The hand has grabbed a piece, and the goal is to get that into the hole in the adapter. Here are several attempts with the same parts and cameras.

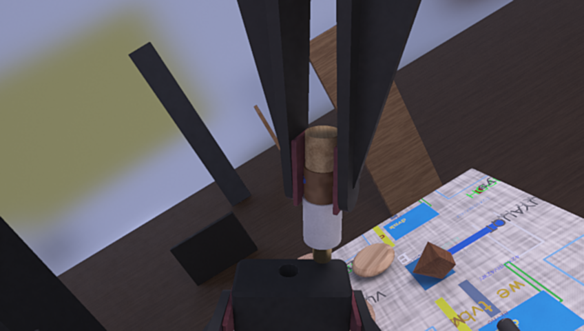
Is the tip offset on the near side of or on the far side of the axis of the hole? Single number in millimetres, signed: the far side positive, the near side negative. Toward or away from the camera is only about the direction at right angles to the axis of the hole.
3.6
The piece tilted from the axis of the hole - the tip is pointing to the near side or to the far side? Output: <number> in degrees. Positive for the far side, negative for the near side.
3
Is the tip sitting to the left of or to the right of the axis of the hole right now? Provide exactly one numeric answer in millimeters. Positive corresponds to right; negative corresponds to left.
11.4
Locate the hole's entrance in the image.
(288, 270)
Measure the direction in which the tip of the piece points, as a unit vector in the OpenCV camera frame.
[0.03, 0.90, 0.43]
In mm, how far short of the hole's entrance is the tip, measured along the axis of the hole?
2.9 mm

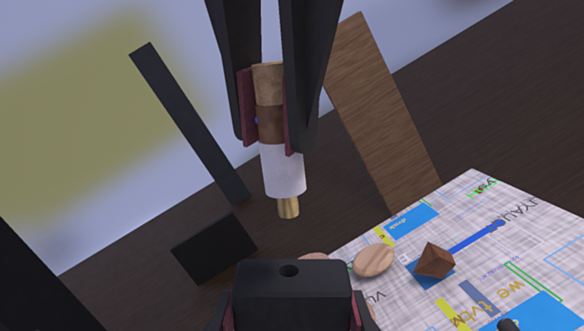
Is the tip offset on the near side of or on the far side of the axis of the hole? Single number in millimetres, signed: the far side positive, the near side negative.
-1.6
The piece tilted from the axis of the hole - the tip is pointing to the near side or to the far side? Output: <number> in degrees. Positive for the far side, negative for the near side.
-3
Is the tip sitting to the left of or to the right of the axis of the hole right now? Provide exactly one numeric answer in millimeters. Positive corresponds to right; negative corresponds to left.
0.2
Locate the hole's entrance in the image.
(288, 270)
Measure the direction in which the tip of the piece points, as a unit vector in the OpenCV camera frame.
[0.11, 0.94, 0.33]
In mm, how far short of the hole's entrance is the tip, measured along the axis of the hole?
22.7 mm

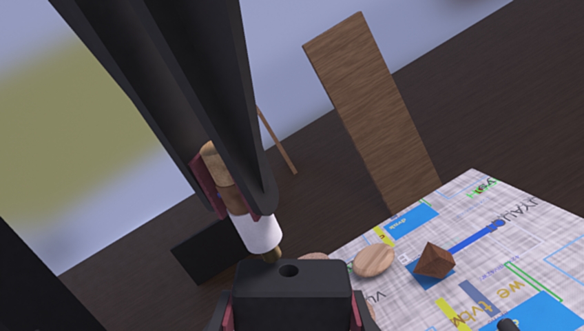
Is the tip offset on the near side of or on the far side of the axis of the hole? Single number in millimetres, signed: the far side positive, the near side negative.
3.2
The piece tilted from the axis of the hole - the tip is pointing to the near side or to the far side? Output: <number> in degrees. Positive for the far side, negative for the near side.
10
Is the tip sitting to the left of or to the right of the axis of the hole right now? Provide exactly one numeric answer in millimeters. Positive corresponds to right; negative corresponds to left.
-5.4
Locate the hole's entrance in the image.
(288, 270)
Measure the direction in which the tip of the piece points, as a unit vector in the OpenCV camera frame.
[0.32, 0.80, 0.51]
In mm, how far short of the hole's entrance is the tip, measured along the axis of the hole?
3.6 mm

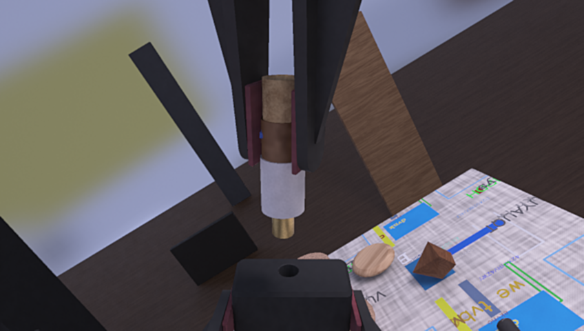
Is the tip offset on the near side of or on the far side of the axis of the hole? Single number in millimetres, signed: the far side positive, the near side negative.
-8.2
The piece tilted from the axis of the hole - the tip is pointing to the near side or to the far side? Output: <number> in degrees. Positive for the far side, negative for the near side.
-2
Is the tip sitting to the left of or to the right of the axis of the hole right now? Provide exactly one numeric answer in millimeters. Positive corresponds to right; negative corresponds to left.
-1.7
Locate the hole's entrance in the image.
(288, 270)
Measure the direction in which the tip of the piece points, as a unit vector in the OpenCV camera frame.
[0.00, 0.93, 0.36]
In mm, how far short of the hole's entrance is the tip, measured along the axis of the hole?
19.9 mm

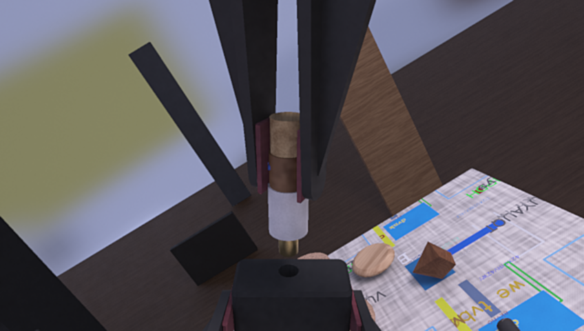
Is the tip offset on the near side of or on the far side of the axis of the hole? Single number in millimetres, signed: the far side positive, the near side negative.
0.0
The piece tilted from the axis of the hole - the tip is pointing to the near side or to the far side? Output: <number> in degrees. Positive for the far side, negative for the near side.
0
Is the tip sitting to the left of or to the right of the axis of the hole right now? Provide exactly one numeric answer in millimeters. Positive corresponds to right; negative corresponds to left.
0.0
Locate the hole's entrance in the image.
(288, 270)
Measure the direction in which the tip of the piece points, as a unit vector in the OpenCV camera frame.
[0.00, 0.92, 0.38]
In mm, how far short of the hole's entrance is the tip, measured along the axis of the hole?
7.6 mm

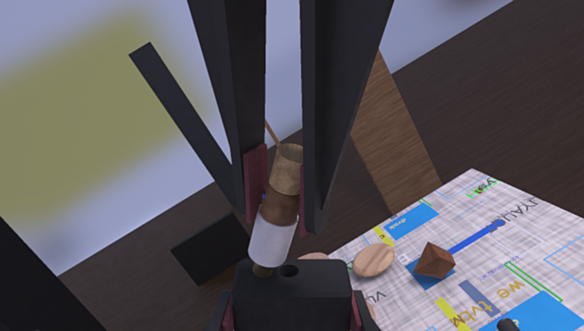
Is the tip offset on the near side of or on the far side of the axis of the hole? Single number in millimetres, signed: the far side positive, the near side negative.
-1.2
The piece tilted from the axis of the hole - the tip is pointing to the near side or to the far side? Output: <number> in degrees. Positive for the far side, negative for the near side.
8
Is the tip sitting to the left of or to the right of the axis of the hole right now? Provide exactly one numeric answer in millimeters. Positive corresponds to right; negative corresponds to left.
-8.9
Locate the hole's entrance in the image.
(288, 270)
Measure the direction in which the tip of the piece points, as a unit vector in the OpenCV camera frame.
[-0.24, 0.84, 0.49]
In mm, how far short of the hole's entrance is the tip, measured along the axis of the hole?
1.0 mm

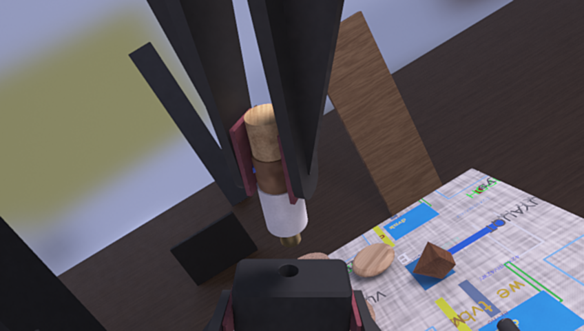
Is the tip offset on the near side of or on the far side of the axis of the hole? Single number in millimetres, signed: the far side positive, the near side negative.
-3.2
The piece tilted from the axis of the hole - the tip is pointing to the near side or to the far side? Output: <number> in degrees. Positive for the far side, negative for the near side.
15
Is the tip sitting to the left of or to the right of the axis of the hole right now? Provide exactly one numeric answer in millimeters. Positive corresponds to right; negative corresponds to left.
0.8
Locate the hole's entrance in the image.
(288, 270)
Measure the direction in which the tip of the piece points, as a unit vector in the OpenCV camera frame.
[0.14, 0.79, 0.60]
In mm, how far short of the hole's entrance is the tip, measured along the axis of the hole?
14.2 mm
